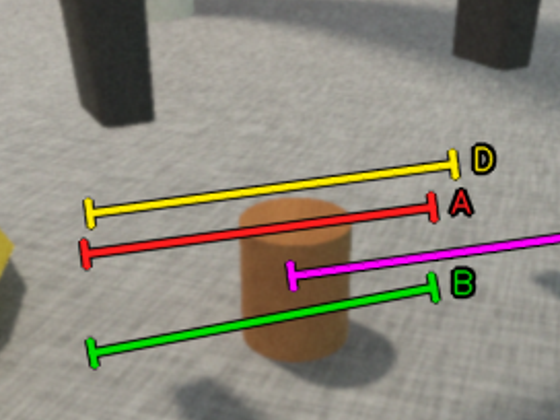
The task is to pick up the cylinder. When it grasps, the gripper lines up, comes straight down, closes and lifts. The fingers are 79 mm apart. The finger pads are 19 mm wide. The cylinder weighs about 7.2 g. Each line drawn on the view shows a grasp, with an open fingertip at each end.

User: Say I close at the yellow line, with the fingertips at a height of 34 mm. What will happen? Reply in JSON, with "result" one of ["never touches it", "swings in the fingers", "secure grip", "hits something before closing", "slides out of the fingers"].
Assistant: {"result": "never touches it"}
